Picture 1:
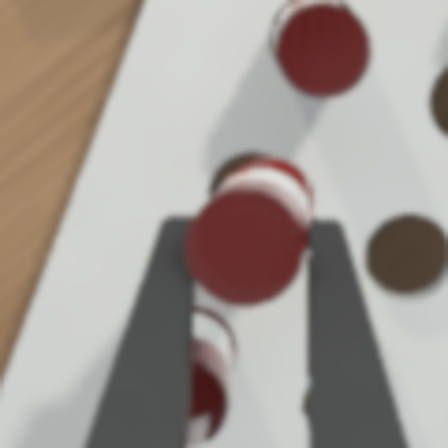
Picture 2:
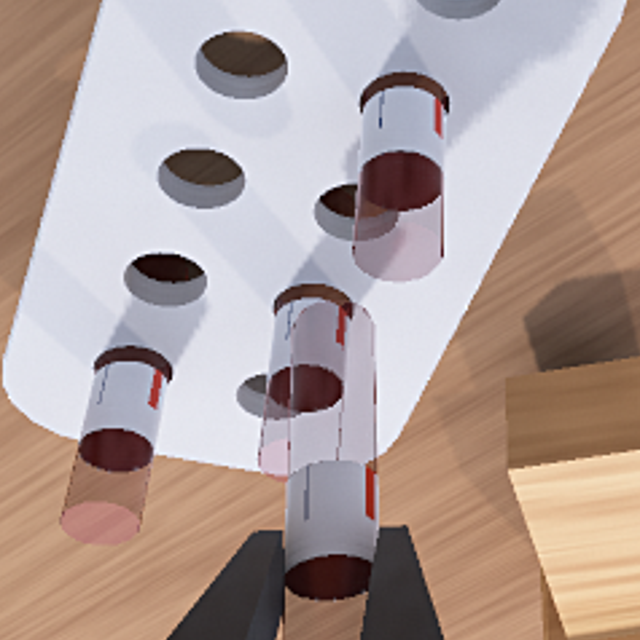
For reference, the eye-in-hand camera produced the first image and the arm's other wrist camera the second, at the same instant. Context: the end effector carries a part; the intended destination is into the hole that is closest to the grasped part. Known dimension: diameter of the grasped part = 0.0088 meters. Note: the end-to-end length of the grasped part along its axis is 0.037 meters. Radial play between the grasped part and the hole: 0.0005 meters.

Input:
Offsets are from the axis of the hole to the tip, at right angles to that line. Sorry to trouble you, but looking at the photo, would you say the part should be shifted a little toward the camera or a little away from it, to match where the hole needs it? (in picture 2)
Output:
toward
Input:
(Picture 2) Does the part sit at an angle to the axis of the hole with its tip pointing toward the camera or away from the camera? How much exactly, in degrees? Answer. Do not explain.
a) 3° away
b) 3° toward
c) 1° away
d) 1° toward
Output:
b
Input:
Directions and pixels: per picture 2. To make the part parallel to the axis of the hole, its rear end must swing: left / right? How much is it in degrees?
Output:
left, 4°
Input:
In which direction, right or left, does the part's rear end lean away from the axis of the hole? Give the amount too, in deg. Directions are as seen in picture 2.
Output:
right, 4°
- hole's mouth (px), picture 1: (252, 197)
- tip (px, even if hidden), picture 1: (270, 201)
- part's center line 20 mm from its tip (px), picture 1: (258, 223)
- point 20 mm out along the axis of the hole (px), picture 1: (251, 230)
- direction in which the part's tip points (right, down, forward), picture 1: [0.05, -0.11, 0.99]
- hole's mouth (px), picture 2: (356, 212)
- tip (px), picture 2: (333, 321)
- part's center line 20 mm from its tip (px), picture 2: (332, 498)
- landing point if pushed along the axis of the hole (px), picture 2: (342, 224)
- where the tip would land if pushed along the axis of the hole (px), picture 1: (269, 180)
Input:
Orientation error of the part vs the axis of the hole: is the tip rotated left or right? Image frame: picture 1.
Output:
right
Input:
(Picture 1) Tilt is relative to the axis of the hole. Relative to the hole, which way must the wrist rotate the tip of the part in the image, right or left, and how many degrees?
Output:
Left, 3 degrees
